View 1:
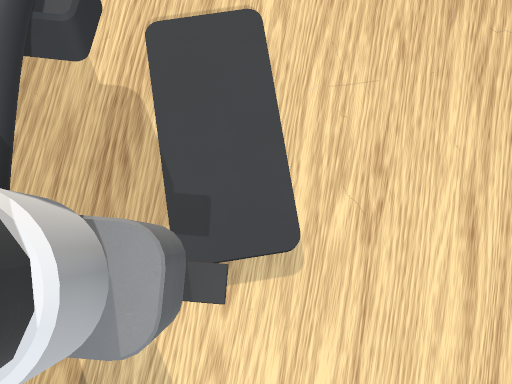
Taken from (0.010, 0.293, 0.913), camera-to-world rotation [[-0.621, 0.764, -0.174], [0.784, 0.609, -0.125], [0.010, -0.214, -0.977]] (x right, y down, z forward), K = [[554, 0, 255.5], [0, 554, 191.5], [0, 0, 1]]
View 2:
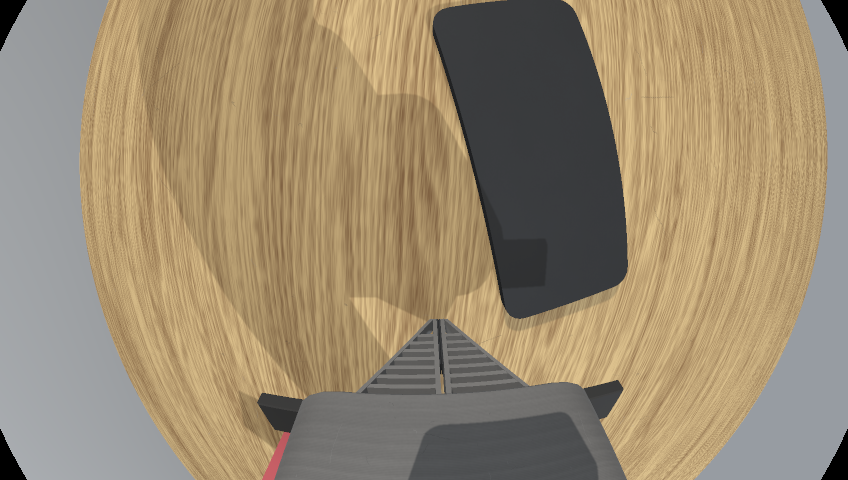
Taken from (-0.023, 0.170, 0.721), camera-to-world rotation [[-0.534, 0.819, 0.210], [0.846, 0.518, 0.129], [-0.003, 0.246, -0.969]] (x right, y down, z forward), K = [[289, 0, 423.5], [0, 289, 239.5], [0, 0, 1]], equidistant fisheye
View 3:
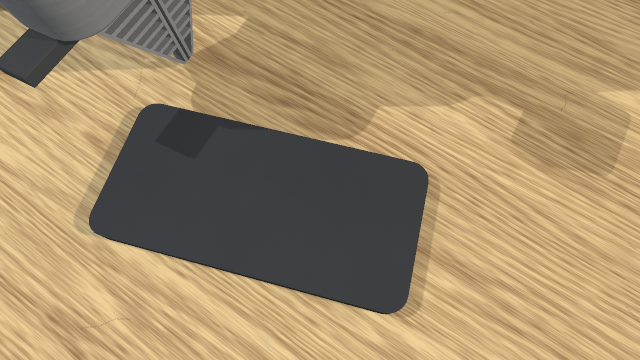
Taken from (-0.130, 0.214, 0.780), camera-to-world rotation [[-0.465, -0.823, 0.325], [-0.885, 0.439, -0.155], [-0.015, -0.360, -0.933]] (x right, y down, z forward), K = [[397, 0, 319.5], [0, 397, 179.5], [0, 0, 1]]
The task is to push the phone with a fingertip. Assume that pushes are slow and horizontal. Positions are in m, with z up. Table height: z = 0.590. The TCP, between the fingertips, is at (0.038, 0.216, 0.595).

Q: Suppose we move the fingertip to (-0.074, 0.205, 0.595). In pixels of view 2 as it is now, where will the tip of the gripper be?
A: (548, 121)

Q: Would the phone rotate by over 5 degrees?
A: No.

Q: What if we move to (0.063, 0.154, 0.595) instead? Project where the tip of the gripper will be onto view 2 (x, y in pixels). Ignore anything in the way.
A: (309, 300)

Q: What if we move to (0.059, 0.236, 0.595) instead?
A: (446, 367)
